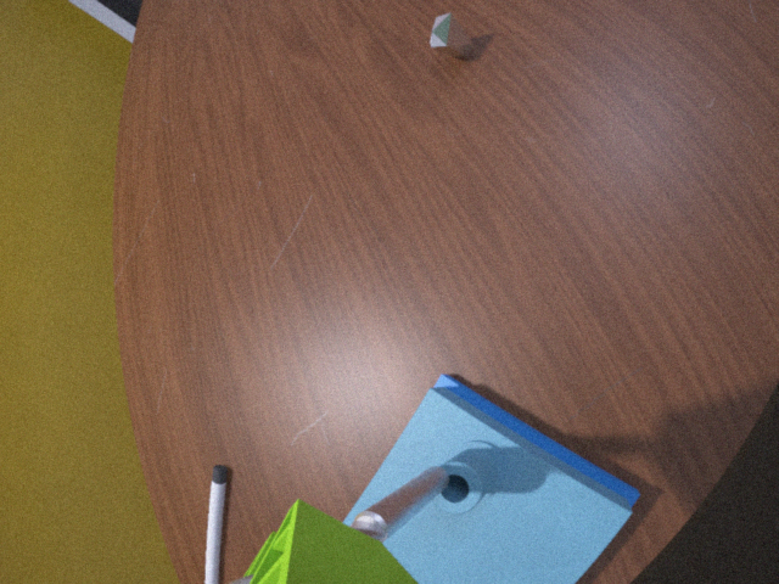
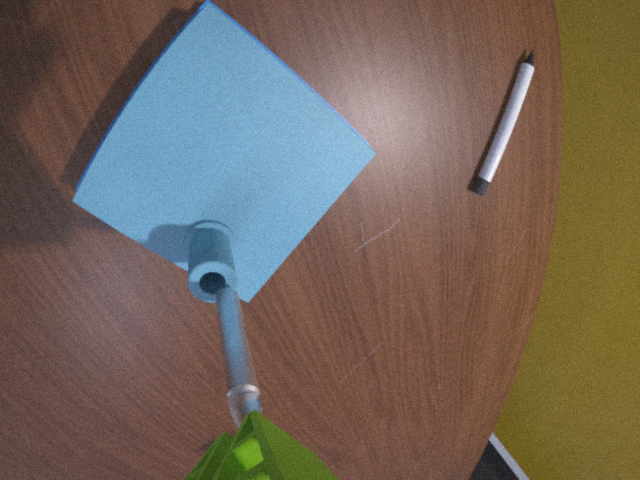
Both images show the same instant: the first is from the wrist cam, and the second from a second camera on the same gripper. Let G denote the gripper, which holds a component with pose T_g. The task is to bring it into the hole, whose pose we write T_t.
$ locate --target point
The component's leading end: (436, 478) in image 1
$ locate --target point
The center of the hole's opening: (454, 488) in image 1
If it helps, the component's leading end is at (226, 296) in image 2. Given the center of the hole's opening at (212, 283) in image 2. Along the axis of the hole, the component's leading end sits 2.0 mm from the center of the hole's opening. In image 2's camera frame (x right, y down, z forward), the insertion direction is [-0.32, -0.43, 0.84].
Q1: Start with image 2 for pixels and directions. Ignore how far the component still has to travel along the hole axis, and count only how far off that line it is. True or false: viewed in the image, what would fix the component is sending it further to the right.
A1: False

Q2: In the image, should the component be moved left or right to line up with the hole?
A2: Left

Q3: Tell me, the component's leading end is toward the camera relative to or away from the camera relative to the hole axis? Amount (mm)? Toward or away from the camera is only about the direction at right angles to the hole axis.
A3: away, 4 mm

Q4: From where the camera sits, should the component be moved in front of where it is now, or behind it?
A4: in front

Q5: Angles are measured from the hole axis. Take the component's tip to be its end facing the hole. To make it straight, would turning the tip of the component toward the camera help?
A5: Yes

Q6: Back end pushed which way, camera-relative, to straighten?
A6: Away from the camera.

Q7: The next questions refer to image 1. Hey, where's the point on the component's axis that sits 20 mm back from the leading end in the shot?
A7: (405, 502)

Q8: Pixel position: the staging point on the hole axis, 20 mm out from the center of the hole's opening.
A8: (425, 512)

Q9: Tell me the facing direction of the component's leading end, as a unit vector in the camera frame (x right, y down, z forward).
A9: [0.42, 0.20, 0.89]

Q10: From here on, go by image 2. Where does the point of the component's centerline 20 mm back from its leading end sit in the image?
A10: (234, 344)

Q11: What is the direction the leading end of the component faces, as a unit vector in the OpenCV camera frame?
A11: [-0.32, -0.40, 0.86]

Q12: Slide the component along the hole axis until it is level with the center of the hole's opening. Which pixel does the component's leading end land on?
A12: (226, 291)

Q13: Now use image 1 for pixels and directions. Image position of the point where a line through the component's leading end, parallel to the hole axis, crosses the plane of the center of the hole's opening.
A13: (439, 476)

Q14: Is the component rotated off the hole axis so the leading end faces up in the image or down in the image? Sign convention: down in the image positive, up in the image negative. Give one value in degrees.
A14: -2.0

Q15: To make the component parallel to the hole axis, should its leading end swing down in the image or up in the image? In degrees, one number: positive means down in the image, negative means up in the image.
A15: 2.0
